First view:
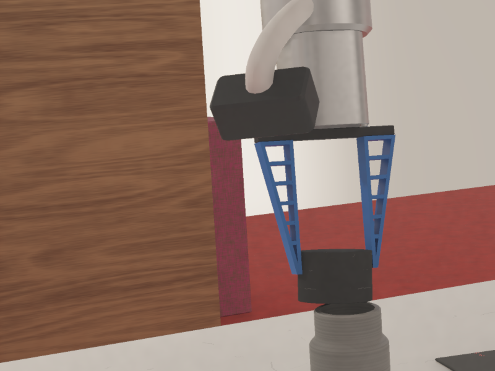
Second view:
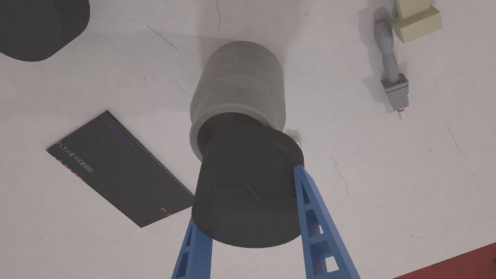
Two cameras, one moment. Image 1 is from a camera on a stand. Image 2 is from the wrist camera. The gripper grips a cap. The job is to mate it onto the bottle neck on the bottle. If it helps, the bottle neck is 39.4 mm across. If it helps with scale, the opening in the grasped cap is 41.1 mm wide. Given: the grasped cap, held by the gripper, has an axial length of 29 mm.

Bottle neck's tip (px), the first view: (347, 308)
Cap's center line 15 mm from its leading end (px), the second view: (251, 189)
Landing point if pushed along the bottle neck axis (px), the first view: (335, 305)
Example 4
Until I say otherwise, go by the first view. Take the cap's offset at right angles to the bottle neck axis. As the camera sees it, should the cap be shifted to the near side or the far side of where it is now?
the near side
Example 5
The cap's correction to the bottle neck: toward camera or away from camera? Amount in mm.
Toward camera, 9 mm.
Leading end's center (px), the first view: (335, 300)
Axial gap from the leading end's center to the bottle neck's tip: 3 mm
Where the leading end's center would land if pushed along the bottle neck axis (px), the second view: (253, 157)
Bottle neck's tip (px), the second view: (233, 143)
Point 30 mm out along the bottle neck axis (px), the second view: (226, 193)
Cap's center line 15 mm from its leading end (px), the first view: (334, 275)
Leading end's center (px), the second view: (253, 161)
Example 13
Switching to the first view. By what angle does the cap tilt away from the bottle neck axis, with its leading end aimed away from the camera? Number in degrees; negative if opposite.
-7.7
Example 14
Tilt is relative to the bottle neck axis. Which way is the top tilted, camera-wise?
Away from the camera.
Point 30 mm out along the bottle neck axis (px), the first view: (344, 258)
